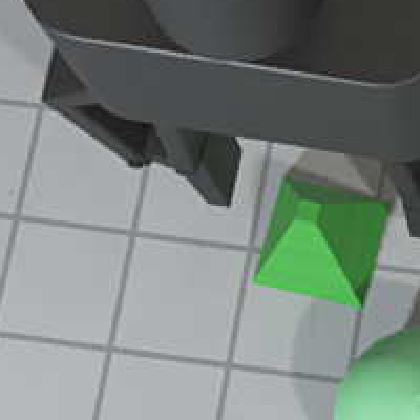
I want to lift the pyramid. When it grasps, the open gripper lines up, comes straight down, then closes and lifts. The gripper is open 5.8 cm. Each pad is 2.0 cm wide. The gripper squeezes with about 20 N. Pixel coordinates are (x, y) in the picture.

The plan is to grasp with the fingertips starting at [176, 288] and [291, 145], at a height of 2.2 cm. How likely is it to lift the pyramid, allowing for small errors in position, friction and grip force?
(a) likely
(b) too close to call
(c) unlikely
c
